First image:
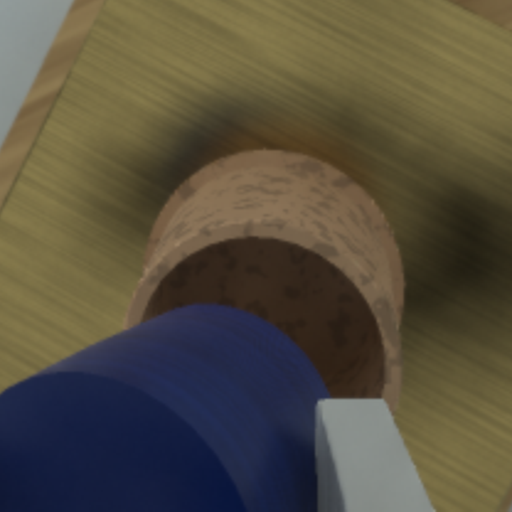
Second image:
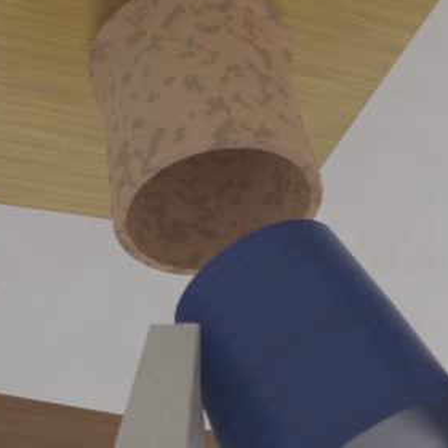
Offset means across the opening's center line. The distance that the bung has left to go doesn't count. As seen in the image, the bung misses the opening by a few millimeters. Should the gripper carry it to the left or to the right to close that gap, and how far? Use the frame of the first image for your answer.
To the right, 3.2 mm

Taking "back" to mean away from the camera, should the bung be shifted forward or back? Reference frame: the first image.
forward

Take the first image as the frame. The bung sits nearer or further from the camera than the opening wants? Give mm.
Further, 3.0 mm.

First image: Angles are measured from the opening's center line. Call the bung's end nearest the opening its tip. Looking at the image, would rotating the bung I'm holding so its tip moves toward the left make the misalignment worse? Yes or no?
No
